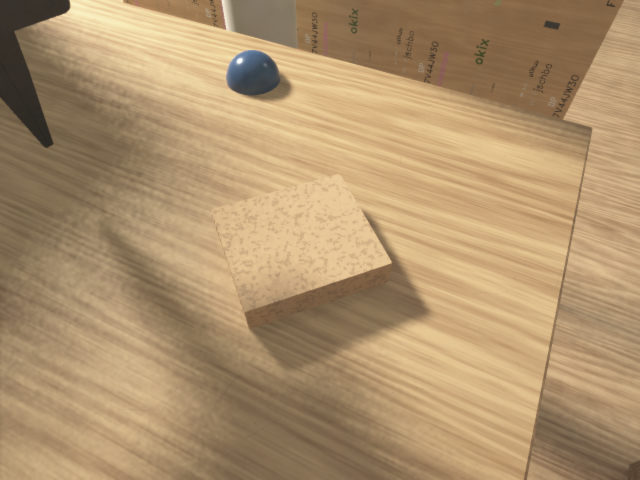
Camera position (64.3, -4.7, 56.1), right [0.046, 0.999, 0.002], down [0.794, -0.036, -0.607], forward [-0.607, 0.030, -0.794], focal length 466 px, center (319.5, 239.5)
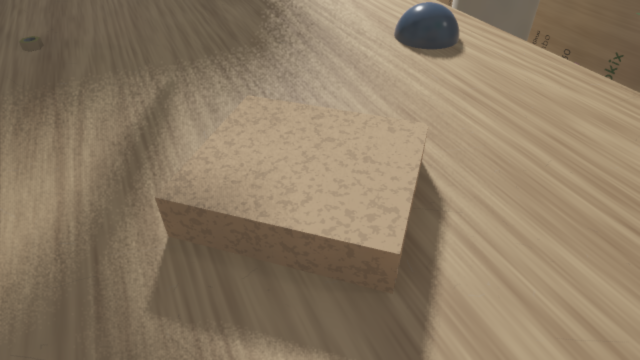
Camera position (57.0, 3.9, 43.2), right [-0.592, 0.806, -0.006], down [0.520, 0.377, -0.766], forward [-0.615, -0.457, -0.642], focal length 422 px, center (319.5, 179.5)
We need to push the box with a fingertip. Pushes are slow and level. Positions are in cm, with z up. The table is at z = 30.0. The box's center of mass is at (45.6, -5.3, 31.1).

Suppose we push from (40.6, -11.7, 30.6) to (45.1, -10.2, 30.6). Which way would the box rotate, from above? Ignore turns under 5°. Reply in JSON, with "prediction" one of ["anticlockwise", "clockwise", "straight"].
{"prediction": "anticlockwise"}
